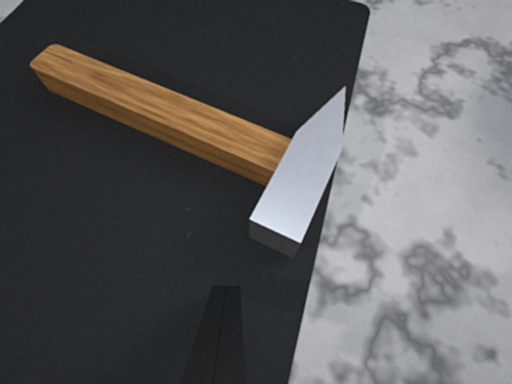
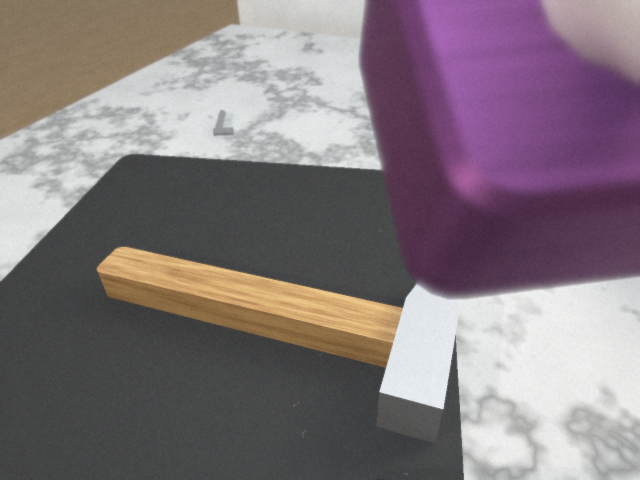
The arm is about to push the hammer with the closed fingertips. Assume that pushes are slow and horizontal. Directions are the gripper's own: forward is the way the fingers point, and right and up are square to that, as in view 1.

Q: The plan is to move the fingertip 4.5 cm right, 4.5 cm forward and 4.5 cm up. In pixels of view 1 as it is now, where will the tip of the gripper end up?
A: (314, 174)

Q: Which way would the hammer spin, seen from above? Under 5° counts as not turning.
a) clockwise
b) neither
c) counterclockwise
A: c

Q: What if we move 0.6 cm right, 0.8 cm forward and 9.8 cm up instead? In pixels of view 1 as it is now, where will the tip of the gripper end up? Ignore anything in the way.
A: (244, 65)
